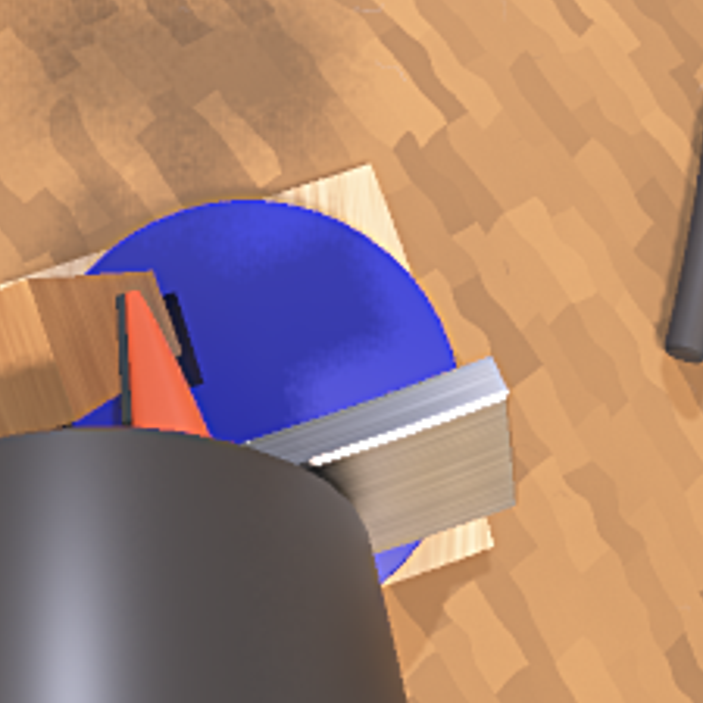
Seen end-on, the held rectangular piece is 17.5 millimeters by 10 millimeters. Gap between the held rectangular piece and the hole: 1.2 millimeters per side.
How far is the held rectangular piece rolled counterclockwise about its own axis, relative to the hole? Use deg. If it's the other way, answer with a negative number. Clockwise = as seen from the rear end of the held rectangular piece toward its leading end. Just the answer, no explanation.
1

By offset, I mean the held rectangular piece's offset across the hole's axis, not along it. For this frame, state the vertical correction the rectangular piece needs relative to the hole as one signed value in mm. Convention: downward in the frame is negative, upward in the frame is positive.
-5.1 mm

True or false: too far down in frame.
False

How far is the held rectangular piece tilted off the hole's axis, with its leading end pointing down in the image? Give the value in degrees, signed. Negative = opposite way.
-11

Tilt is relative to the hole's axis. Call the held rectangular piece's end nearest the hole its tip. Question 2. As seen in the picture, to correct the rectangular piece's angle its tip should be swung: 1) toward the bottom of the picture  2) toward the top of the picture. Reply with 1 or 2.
1

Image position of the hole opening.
[160, 346]

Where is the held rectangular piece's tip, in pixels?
[144, 320]

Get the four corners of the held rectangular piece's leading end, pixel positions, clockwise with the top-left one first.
[107, 287], [152, 270], [181, 353], [135, 368]

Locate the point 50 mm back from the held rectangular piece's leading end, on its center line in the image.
[70, 344]

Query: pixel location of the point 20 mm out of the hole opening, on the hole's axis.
[150, 336]

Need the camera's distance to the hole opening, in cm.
16.9 cm

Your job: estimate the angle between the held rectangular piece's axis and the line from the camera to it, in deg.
13°

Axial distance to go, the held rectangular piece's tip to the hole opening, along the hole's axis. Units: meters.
Unclear from nearly end-on: roughly 0.0000 to 0.0160 m. A look from the side would settle it.

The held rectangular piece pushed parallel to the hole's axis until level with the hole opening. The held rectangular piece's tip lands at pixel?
[146, 322]

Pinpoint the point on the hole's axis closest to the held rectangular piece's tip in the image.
[159, 344]
